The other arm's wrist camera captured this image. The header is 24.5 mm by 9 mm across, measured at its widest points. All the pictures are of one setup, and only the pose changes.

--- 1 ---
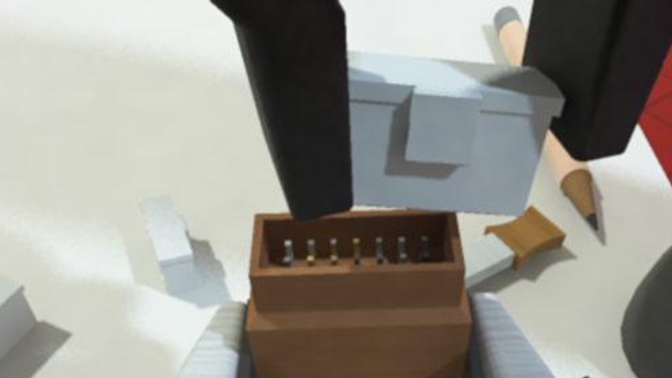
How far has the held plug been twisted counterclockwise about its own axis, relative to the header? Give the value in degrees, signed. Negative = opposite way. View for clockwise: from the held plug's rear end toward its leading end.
0
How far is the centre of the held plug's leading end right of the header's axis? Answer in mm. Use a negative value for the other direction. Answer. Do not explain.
8
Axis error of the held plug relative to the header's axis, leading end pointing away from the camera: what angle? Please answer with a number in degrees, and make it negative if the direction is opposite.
-11
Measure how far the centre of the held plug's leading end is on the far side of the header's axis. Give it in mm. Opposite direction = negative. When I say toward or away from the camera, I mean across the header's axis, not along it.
3
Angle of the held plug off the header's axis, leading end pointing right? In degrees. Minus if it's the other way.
-6
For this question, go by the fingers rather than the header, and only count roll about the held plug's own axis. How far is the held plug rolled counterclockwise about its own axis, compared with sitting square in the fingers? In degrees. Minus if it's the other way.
-14
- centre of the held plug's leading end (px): [421, 193]
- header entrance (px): [356, 240]

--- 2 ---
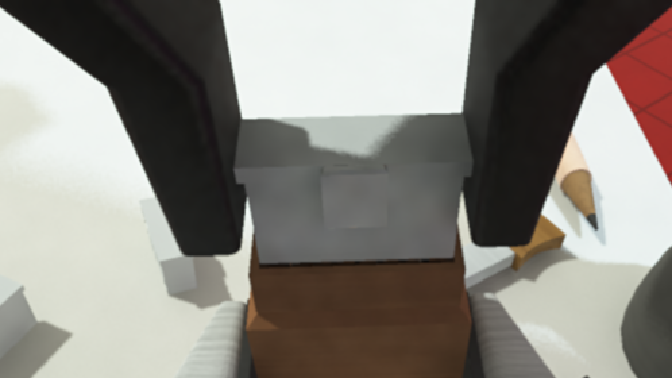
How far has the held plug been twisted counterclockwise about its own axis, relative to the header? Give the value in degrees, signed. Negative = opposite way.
0
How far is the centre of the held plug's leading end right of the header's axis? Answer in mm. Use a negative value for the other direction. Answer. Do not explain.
0
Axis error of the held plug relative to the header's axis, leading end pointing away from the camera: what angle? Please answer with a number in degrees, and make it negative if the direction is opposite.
0
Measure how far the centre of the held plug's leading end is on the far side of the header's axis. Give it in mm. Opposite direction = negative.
0
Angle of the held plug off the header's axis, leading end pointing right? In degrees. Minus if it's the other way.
0
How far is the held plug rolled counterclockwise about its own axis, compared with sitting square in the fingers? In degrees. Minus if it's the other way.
0
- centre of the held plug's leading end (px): [356, 238]
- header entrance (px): [356, 240]

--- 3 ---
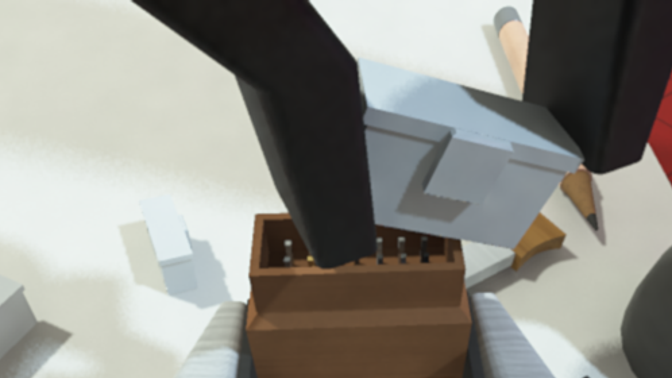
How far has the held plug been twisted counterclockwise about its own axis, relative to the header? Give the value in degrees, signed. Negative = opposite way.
5
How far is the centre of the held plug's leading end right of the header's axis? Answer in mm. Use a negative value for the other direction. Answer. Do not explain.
8
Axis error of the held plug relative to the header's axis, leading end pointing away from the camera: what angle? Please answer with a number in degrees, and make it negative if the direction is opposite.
-2
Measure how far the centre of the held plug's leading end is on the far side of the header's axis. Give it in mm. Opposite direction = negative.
1
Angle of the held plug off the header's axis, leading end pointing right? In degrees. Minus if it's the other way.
-20
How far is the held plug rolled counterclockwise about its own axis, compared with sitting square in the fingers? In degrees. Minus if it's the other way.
-17
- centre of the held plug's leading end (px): [420, 211]
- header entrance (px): [356, 240]
